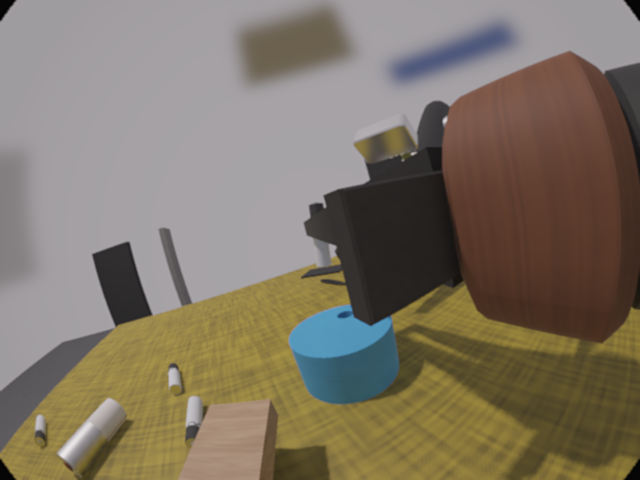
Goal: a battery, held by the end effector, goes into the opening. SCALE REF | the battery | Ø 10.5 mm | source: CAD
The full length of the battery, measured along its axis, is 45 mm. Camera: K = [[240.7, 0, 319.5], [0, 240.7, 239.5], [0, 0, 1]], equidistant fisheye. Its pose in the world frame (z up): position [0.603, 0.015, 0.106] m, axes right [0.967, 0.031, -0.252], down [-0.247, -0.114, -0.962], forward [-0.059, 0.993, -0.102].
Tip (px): (324, 265)
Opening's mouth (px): (345, 314)
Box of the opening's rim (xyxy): [336, 310, 353, 318]
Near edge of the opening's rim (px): (346, 317)
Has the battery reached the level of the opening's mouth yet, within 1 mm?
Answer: No
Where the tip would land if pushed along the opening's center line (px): (335, 309)
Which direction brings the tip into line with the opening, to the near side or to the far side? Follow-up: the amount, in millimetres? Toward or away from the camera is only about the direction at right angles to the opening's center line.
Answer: 13.3 mm to the near side
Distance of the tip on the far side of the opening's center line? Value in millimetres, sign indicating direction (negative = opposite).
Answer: 13.3
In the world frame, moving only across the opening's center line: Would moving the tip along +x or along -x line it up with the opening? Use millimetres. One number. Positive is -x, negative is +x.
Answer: -6.2
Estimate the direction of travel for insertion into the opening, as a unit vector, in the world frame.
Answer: [0.00, 0.00, -1.00]
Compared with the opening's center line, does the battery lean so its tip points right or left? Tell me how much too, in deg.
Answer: 7° left
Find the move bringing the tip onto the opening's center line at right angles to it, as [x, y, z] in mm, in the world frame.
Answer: [6.2, -13.0, 0.0]
